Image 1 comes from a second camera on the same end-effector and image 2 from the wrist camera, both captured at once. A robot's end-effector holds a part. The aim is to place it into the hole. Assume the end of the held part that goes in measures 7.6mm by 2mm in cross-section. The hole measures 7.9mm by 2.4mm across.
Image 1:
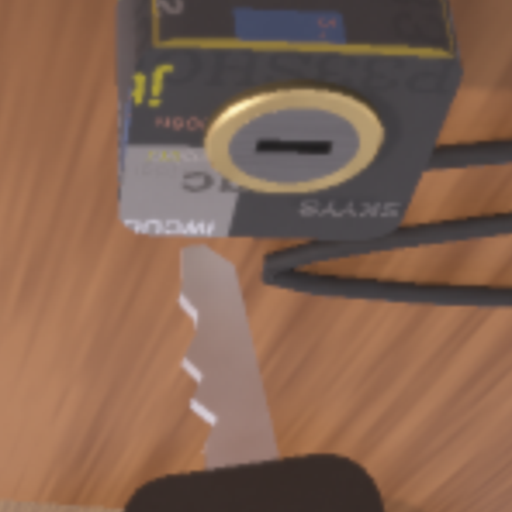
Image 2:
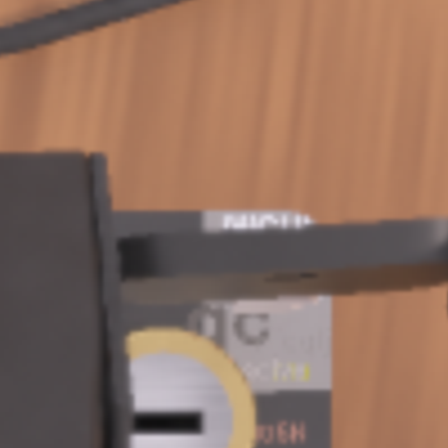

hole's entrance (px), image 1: (294, 146)
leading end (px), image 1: (192, 250)
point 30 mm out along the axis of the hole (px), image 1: (316, 416)
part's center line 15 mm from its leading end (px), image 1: (220, 376)
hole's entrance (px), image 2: (163, 422)
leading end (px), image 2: (272, 302)
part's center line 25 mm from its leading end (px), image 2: (281, 280)
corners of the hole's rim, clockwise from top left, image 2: (122, 410), (203, 409), (203, 433), (121, 434)
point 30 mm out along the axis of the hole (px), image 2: (212, 414)
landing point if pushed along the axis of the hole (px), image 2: (260, 307)
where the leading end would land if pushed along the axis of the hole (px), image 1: (190, 202)

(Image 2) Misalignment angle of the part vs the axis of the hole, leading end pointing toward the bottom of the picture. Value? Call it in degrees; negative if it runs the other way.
0

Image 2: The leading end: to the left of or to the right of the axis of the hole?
right

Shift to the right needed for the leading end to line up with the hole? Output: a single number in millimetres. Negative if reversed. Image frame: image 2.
-10.0

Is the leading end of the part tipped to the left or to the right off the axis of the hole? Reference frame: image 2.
right

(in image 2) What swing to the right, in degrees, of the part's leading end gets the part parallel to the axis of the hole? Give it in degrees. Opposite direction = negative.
-9

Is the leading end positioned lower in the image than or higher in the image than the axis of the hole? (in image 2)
higher
